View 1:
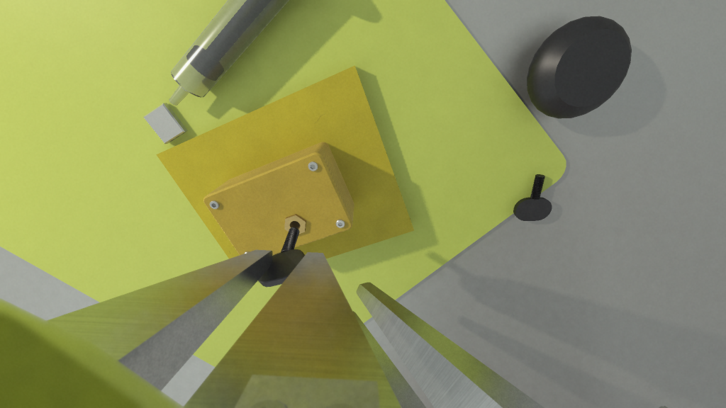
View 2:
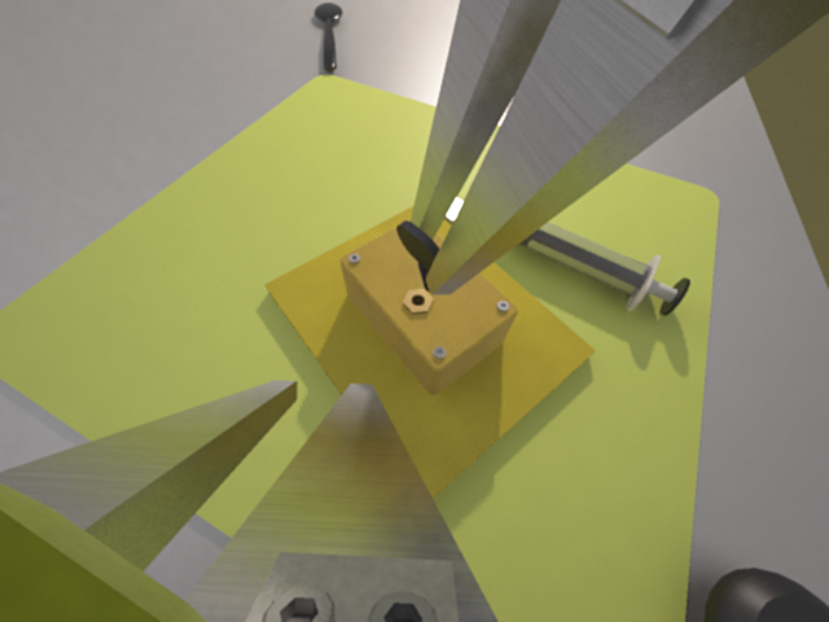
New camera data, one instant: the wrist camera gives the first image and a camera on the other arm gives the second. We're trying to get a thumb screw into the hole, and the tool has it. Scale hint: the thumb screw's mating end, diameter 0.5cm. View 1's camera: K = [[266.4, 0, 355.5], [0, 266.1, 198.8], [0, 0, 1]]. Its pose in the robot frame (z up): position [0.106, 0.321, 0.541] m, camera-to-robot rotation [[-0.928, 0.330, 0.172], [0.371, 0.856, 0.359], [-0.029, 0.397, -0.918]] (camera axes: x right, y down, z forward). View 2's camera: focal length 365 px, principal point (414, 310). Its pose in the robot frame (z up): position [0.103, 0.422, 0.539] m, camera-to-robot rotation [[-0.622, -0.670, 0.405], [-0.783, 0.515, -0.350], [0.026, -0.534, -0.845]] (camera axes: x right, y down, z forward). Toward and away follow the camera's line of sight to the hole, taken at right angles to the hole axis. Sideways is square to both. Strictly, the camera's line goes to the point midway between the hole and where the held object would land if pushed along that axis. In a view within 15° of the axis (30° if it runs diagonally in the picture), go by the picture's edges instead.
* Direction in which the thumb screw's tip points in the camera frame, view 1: [0.05, -0.58, 0.82]
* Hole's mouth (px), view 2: (418, 300)
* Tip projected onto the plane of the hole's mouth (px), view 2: (429, 304)
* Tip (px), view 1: (294, 230)
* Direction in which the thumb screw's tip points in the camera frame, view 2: [0.18, 0.49, 0.85]
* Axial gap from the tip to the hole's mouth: 11.3 mm
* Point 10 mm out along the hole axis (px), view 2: (419, 284)
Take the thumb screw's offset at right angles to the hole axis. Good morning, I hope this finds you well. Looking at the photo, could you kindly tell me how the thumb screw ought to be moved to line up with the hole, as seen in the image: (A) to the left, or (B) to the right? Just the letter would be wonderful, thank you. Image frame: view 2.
A
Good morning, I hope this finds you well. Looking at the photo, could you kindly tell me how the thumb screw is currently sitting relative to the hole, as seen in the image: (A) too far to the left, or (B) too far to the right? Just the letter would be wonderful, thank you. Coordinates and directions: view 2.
B
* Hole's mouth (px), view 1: (294, 225)
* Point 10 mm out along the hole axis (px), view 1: (289, 235)
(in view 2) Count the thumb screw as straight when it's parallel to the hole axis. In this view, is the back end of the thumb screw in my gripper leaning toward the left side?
Yes
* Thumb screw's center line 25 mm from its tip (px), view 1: (279, 274)
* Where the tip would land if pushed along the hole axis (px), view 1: (299, 219)
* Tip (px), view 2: (431, 286)
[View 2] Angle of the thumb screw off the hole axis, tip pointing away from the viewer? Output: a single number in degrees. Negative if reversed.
3
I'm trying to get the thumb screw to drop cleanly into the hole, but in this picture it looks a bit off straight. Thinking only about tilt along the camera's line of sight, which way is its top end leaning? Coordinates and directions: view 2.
Toward the camera
